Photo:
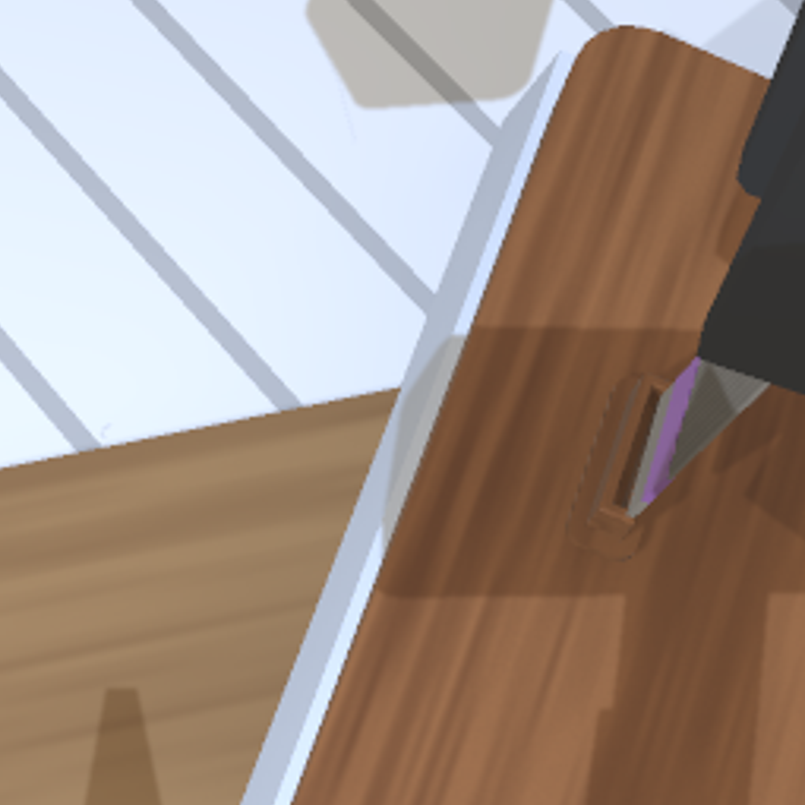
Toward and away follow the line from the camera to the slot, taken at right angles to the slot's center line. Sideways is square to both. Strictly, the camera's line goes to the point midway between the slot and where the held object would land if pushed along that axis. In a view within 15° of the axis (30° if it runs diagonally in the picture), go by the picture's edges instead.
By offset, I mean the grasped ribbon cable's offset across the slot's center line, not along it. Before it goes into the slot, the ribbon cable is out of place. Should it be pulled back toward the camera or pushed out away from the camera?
Pushed out
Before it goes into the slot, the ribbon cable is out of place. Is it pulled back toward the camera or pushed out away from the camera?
Pulled back
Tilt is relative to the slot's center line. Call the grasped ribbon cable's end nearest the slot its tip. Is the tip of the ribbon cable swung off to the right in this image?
No.
